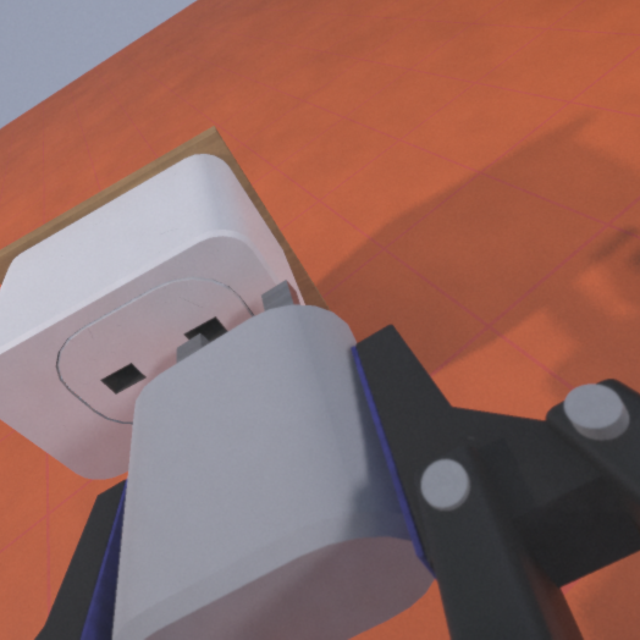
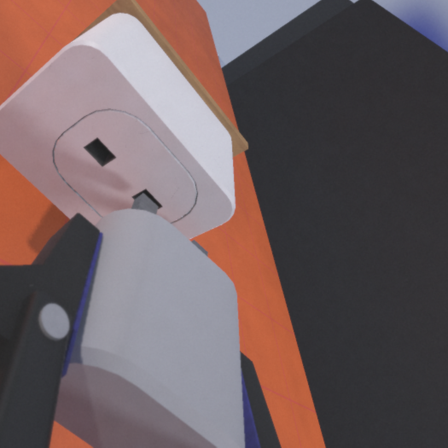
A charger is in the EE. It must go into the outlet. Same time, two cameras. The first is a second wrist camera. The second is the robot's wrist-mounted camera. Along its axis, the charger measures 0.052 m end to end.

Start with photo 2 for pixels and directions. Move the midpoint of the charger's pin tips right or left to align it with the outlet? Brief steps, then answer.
Tip at [172, 225], outlet at [124, 177]
Gap along the axis ≈ 4.2 mm
Pushed straight in, it lands at [173, 215]
Its miss has a component of 57.7 px right
Scale that way ≈ 3.22 px/mm
Offset = 57.7 / 3.22 = 17.9 mm
So: left
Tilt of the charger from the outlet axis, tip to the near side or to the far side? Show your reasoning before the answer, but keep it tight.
If it were straight, the charger would be seen about 45° from end-on
It's seen about 42° from end-on
Its back end leans 45 - 42 = 3° to the near side, so its tip points to the far side
So: far side
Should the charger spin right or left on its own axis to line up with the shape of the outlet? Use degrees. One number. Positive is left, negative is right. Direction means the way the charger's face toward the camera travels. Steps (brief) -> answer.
Across its tip, its midline runs from [139, 195] to [203, 253]
Matched to the outlet, that would run from [142, 193] to [199, 255]
So it's rolled about 6° left
So: -6
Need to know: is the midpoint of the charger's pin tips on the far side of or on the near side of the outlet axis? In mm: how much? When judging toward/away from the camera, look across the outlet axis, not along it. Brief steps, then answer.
Photo 2: tip at [172, 225], outlet at [124, 177]
Photo 1: tip at [235, 318], outlet at [164, 356]
Let g be the gap along the axis, d the offset away from photo 2's camera, and s the offset to the right in photo 2
s ≈ 17.9 mm
In photo 2 it looks 7.9 mm out along the axis: 0.64 g + 0.76 d - 0.1 s = 7.9
In photo 1 it looks 15.1 mm across the axis (right is positive): 0.93 d + 0.36 s = 15.1
Solving: g = 4.1 mm, d = 9.3 mm
So: 9.3 mm to the far side
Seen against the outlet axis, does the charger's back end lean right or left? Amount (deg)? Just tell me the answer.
1 degree left
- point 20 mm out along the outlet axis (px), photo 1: [167, 437]
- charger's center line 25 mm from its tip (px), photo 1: [250, 423]
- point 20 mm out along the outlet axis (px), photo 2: [104, 225]
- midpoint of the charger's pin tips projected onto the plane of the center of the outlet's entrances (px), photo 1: [232, 304]
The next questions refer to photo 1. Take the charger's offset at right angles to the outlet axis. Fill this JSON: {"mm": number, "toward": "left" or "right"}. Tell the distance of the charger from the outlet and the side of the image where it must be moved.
{"mm": 16.3, "toward": "left"}
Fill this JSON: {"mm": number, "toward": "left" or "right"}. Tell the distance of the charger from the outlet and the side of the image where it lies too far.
{"mm": 16.3, "toward": "right"}
